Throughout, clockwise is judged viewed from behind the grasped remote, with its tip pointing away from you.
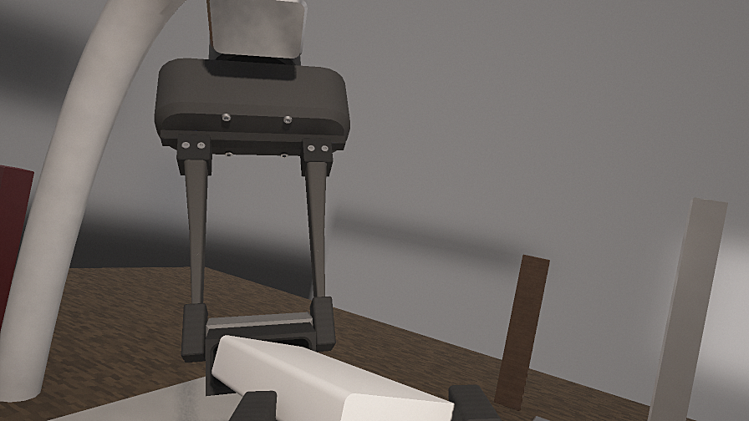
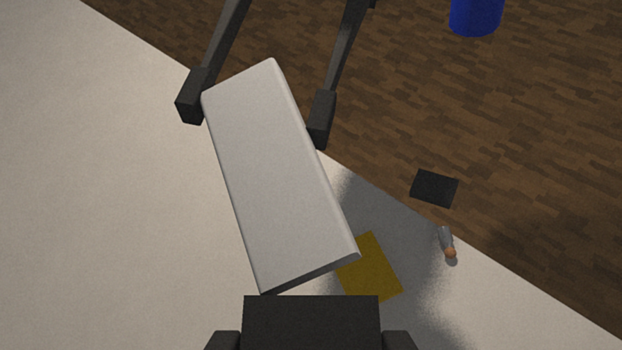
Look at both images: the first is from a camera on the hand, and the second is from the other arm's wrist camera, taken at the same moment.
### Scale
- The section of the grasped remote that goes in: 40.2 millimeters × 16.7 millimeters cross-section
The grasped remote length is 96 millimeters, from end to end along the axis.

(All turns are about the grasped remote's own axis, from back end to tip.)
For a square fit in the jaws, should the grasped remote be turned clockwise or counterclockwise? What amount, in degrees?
Counterclockwise, 16°
